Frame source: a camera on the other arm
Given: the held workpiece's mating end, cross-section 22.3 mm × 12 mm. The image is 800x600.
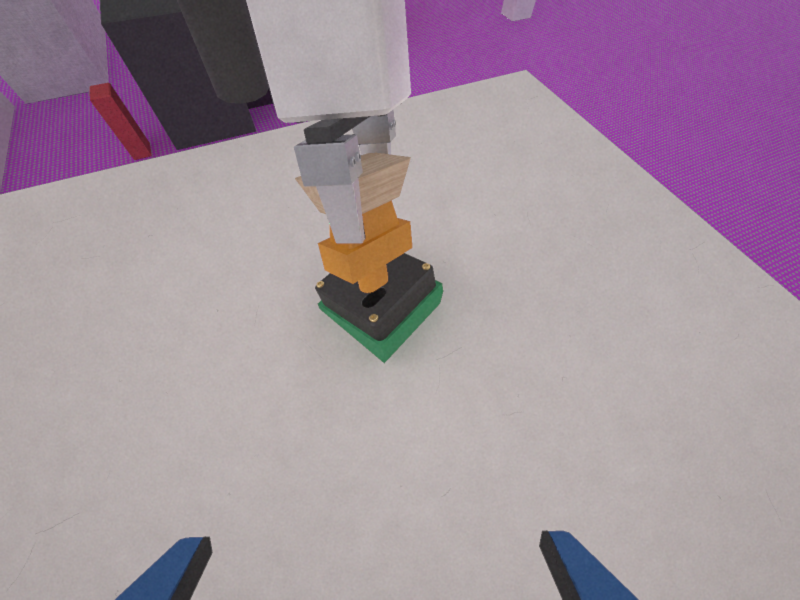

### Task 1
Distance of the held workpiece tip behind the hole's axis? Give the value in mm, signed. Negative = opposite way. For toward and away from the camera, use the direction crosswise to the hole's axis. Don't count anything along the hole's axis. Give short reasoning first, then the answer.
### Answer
Tip at (374, 284), hole at (373, 296)
Gap along the axis ≈ 32.2 mm
Pushed straight in, it lands at (384, 313)
Its miss has a component of 19.5 px toward the viewer
Scale that way ≈ 0.96 px/mm
Offset = 19.5 / 0.96 = 20.3 mm
=> -20.3

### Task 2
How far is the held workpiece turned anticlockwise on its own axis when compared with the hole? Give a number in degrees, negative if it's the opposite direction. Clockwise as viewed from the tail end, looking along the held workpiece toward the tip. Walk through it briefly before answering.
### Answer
Across its tip, its midline runs from (362, 291) to (385, 277)
Matched to the hole, that would run from (362, 291) to (385, 277)
So it's rolled about 0°
=> 0

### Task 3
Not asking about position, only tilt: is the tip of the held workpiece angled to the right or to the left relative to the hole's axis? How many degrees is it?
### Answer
Left, 9°

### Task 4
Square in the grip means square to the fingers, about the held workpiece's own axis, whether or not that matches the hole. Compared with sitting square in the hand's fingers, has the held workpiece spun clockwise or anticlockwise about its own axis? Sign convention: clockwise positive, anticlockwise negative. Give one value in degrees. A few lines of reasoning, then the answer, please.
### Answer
Across its tip, its midline runs from (362, 291) to (385, 277)
Square in the fingers, that would run from (370, 293) to (377, 276)
So it's rolled about 32° clockwise
=> 32

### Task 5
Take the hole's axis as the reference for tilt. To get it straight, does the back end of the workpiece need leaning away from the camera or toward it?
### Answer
Toward the camera

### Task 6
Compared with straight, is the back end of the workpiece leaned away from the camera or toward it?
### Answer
Away from the camera

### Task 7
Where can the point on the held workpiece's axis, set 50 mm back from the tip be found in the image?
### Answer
(362, 214)

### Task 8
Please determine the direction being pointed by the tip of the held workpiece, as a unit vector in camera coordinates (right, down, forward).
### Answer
[0.10, 0.81, 0.58]

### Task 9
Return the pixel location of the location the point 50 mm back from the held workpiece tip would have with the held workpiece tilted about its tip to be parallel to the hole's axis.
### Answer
(353, 225)

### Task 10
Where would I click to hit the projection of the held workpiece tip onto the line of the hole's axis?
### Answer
(363, 267)
